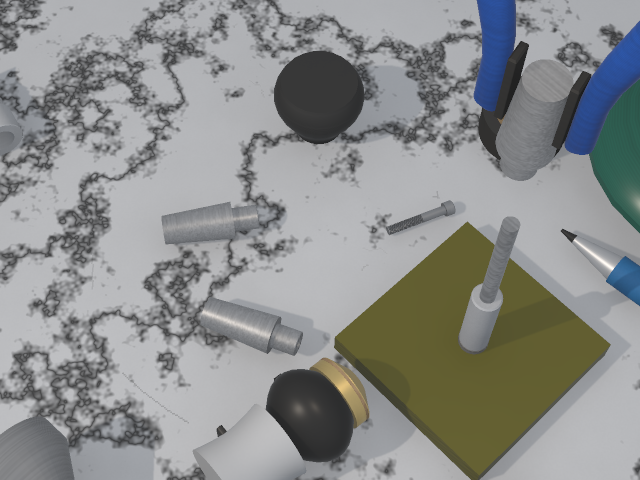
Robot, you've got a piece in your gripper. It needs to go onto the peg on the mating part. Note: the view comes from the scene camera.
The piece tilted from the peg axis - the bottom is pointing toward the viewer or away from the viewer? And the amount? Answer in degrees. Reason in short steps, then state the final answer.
If it were straight, the piece would be seen about 35° from end-on
It's seen about 32° from end-on
Its top leans 35 - 32 = 3° toward the viewer, so its bottom points away from the viewer
=> 3° away
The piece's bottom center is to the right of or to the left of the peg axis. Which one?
left
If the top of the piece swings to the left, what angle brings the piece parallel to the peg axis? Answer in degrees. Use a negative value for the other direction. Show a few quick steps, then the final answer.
Bottom at (518, 164)
30 mm back along its center line: (540, 103)
If it were straight, that would be at (539, 97)
The difference has a component of 1.8 px to the right
At about 4.17 px/mm, that's 1.8 / 4.17 = 0.4 mm
Its top leans asin(0.4 / 30) = 1° that way, so its bottom points to the left
=> 1
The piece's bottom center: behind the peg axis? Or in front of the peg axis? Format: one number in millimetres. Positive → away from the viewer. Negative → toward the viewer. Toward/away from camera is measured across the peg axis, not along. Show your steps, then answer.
Bottom at (518, 164), peg at (511, 224)
Gap along the axis ≈ 62.7 mm
Pushed straight on, it lands at (485, 273)
Its miss has a component of 55.0 px toward the viewer
Scale that way ≈ 2.71 px/mm
Offset = 55.0 / 2.71 = 20.3 mm
=> -20.3
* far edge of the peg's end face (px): (513, 216)
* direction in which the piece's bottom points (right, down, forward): [-0.01, 0.44, 0.90]
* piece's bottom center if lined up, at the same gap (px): (548, 109)
